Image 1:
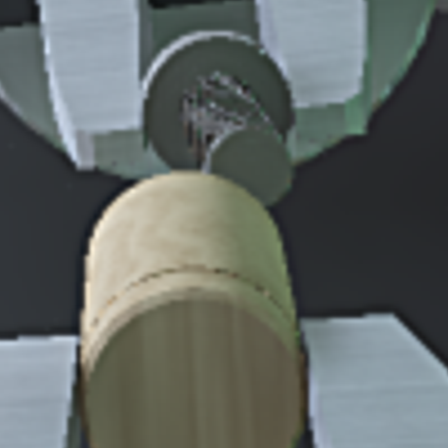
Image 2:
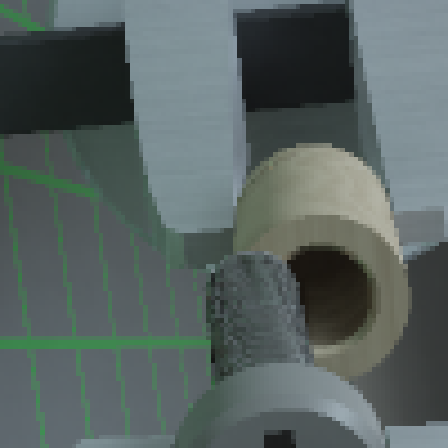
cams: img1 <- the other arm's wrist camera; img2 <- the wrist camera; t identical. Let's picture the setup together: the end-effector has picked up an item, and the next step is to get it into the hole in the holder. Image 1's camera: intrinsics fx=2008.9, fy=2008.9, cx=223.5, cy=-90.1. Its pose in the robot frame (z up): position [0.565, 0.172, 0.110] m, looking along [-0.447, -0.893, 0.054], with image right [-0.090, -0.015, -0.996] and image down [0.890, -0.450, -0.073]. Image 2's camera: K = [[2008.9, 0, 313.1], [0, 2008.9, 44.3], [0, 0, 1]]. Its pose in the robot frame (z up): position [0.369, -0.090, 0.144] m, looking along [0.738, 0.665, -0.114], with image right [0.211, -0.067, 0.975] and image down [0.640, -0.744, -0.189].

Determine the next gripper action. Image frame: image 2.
Swing the item's rear end 3.6 degrees left and 5.8 degrees closer to the camera, pivoting on its leading end. Move the item 6 mm right and 4 mm farther from the camera. Then slide it straight in.

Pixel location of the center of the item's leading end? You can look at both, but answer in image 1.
[249, 170]

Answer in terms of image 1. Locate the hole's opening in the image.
[186, 266]

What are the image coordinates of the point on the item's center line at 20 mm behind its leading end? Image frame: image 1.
[227, 128]

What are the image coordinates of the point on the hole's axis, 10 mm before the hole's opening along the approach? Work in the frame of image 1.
[183, 225]

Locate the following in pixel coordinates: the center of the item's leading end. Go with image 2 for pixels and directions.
[250, 290]

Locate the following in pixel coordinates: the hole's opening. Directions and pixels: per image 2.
[321, 300]

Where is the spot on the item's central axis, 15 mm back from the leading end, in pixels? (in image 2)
[263, 368]

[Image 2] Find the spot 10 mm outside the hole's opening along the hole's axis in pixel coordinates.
[325, 337]

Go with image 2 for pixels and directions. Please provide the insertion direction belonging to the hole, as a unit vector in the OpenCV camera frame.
[-0.03, -0.19, 0.98]

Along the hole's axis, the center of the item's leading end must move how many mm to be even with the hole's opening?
10 mm

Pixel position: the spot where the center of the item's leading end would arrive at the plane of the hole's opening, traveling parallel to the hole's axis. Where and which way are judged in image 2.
[250, 256]

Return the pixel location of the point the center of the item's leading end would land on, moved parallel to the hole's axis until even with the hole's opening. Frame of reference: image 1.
[255, 206]
